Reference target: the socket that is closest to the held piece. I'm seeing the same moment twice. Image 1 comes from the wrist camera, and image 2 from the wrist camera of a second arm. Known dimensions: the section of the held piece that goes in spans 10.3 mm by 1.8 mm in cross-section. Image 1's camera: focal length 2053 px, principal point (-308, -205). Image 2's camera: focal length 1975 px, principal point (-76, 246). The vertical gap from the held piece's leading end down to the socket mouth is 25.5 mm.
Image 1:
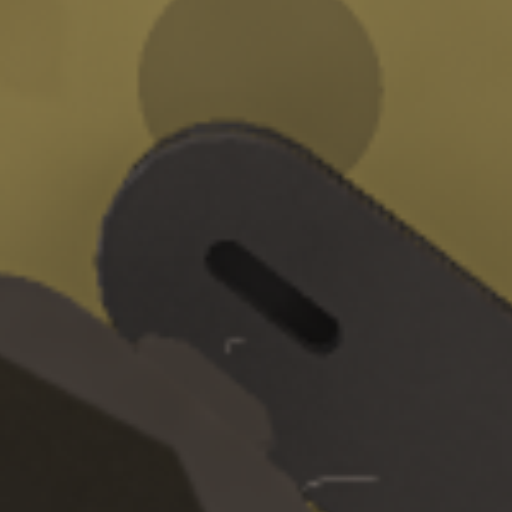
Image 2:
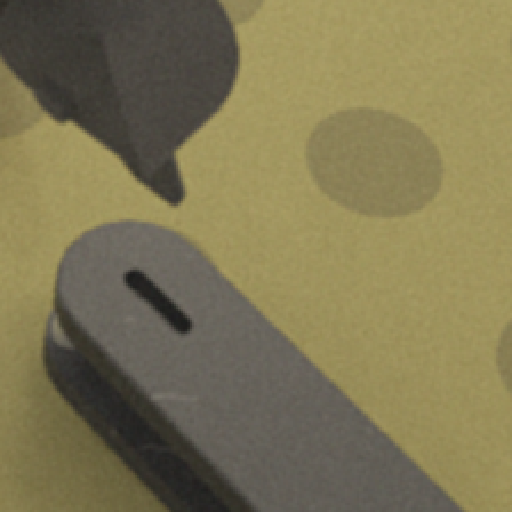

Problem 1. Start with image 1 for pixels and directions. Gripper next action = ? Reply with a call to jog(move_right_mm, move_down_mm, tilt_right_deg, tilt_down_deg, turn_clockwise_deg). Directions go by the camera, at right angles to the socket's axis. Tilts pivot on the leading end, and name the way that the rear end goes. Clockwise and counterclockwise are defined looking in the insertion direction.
jog(3.7, -1.9, 18, -6, 3)
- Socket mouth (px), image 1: (273, 296)
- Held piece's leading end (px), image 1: (220, 380)
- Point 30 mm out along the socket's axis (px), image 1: (279, 365)
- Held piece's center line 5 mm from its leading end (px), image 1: (194, 402)
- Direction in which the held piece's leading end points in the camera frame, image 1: [0.54, -0.03, 0.84]
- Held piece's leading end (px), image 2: (157, 189)
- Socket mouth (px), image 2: (157, 301)
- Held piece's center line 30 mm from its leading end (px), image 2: (108, 34)
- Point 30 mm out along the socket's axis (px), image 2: (197, 160)
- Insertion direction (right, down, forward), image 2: [-0.06, 0.57, 0.82]
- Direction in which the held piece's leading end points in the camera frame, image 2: [0.27, 0.52, 0.81]
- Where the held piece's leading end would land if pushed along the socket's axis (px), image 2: (126, 307)
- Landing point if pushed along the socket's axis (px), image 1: (224, 320)
